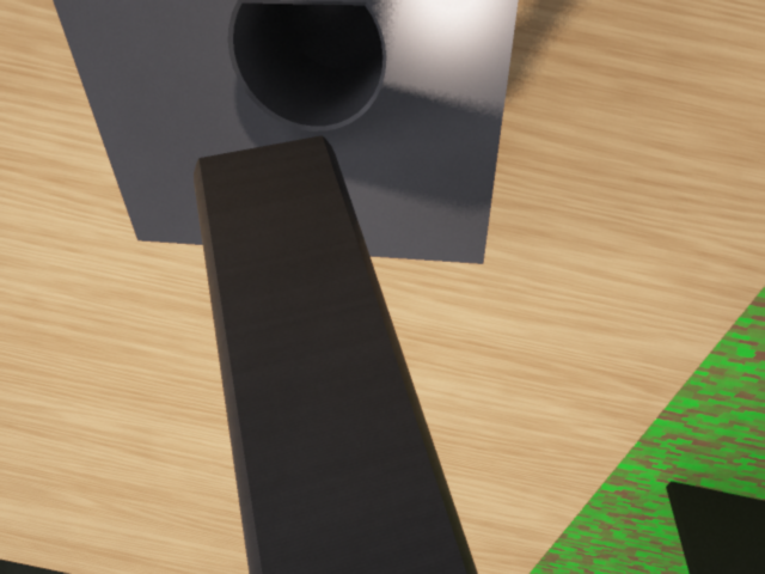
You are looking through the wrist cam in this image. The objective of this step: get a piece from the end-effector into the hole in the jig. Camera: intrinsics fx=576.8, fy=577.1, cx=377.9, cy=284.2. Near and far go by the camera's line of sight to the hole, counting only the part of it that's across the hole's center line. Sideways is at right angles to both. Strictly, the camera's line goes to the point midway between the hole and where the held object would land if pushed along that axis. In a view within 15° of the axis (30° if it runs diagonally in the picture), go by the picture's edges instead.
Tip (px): (268, 177)
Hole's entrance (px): (306, 56)
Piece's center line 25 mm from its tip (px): (287, 258)
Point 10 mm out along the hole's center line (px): (297, 70)
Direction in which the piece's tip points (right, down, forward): [-0.27, -0.80, 0.54]
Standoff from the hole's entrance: 0.0272 m
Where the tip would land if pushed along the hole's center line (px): (295, 127)
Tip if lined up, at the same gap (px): (278, 99)
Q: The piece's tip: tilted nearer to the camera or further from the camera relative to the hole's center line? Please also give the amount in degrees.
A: 0 degrees
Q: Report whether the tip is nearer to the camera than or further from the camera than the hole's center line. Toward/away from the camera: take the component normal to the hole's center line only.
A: Further
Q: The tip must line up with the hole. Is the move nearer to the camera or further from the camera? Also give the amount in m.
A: 0.0187 m nearer
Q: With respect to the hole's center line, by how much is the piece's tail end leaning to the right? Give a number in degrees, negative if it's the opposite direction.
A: 28
